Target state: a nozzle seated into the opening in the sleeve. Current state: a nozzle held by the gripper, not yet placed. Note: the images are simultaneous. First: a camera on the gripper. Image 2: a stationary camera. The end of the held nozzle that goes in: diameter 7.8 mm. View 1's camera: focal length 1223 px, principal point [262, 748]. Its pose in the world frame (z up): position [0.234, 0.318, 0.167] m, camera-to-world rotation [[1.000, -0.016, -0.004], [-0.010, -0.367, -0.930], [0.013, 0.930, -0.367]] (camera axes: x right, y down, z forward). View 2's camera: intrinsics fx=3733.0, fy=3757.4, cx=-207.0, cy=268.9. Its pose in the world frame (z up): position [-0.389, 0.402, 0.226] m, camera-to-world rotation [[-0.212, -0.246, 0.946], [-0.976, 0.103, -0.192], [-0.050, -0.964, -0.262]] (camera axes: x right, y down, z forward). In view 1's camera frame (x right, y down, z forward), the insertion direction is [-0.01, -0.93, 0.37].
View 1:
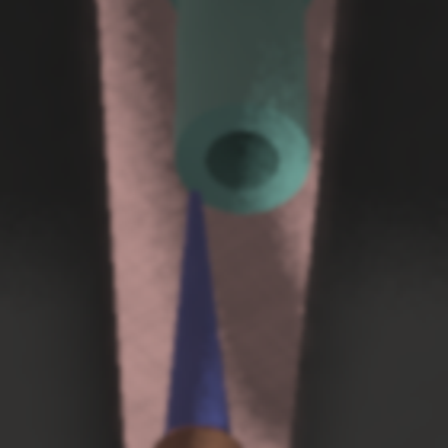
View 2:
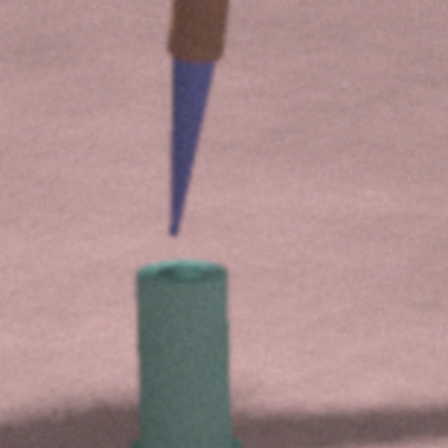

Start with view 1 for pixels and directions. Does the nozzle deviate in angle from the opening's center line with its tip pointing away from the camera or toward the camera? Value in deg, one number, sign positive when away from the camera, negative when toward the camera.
-8
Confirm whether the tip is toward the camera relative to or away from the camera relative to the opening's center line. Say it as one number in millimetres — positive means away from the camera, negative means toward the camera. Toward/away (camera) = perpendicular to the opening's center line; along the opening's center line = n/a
-3
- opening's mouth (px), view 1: [242, 161]
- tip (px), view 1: [195, 194]
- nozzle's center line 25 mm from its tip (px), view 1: [197, 386]
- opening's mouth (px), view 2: [181, 271]
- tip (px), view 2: [173, 236]
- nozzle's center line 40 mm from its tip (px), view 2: [199, 13]
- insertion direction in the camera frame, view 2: [0.05, 0.96, 0.26]
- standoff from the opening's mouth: 8 mm
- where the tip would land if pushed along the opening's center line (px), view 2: [174, 281]
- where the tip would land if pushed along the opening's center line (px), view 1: [195, 141]
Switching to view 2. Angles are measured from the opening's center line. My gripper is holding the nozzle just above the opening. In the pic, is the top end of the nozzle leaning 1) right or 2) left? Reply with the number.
1
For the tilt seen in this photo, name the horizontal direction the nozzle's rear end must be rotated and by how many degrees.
Left, 8°
